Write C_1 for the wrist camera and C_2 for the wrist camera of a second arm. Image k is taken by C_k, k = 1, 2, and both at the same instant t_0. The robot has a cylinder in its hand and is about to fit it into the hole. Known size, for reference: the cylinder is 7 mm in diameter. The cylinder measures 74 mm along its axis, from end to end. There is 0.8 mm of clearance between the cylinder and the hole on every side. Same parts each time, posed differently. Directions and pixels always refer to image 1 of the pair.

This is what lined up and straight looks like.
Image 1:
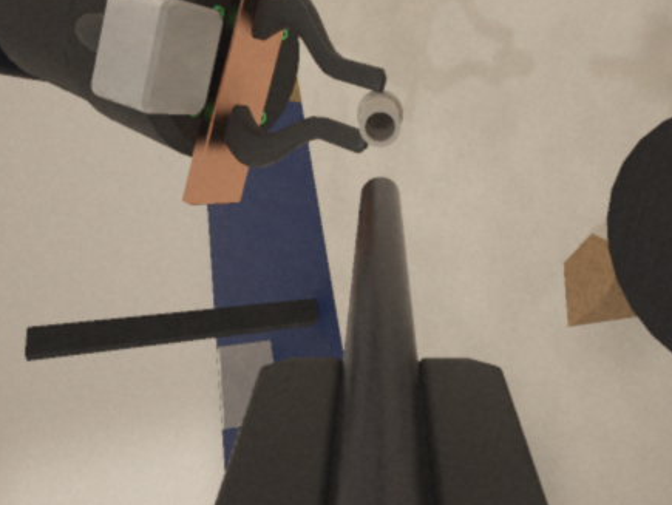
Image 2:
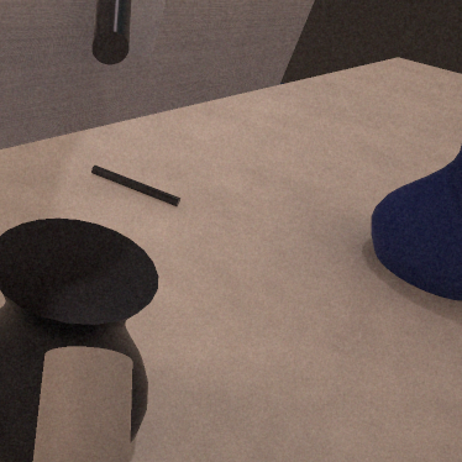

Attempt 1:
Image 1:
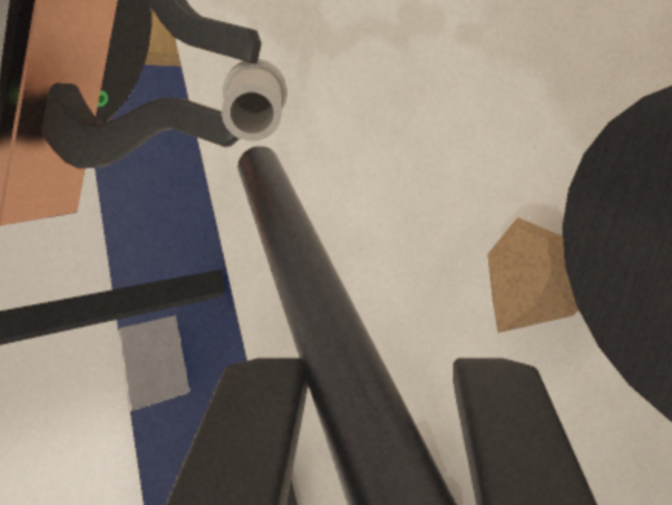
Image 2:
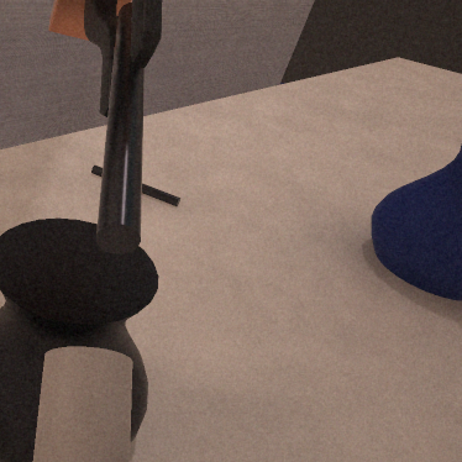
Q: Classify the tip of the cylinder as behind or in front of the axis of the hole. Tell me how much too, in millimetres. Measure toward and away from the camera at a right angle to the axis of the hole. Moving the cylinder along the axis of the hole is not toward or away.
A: Behind, 3.6 mm
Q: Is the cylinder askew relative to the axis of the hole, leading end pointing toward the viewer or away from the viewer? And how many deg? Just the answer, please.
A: Toward, 2°
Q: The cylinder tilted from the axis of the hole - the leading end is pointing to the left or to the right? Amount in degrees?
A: Left, 11°
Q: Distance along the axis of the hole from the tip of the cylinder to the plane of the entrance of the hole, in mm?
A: 20.3 mm

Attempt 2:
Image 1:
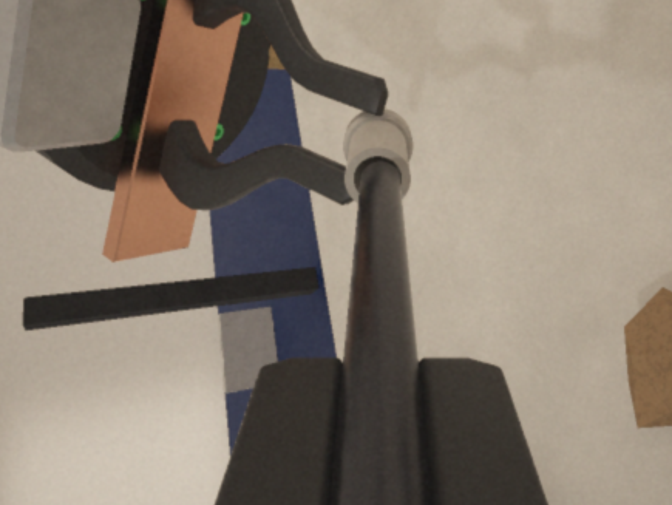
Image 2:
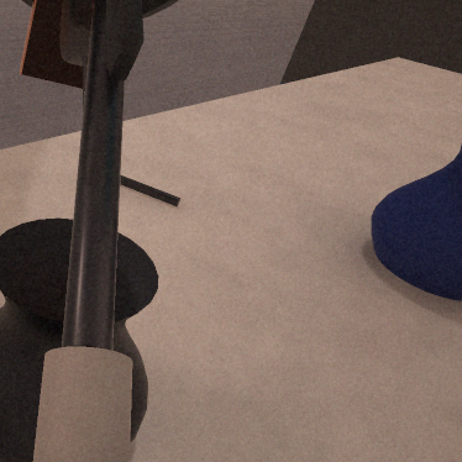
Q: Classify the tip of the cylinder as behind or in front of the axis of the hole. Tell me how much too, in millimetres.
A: In front, 0.2 mm
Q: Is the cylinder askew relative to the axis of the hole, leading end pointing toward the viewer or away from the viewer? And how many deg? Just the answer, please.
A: 0°
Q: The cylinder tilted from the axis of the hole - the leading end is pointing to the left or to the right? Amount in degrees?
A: 0°
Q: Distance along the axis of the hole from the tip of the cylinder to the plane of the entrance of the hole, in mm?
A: 1.0 mm

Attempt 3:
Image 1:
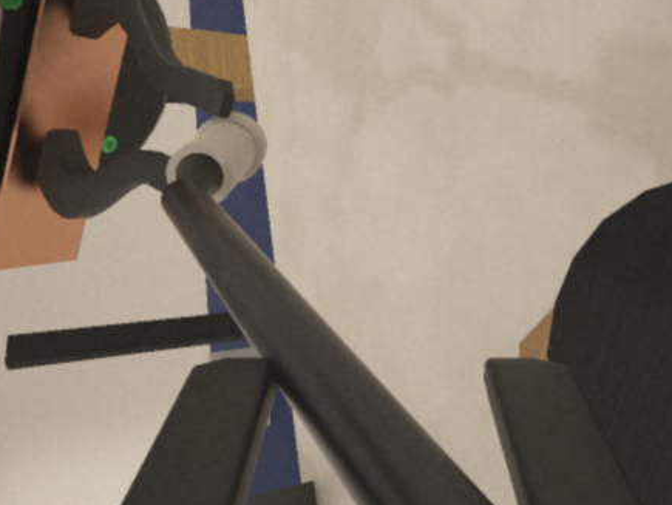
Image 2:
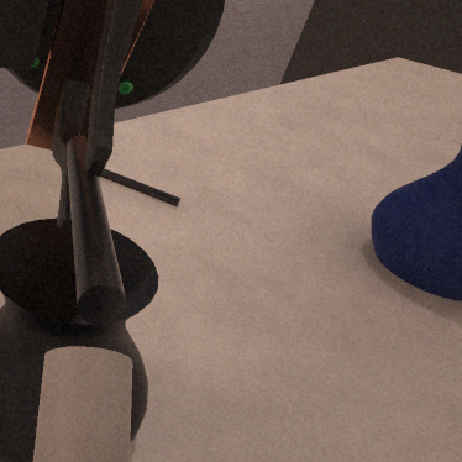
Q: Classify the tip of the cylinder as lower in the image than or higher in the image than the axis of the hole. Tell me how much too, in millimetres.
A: Lower, 1.4 mm
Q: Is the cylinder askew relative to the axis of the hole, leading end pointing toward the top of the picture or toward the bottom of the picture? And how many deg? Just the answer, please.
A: Up, 2°
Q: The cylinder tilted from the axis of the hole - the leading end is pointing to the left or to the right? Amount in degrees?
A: Left, 32°
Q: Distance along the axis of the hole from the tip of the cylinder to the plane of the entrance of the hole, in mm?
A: 8.0 mm
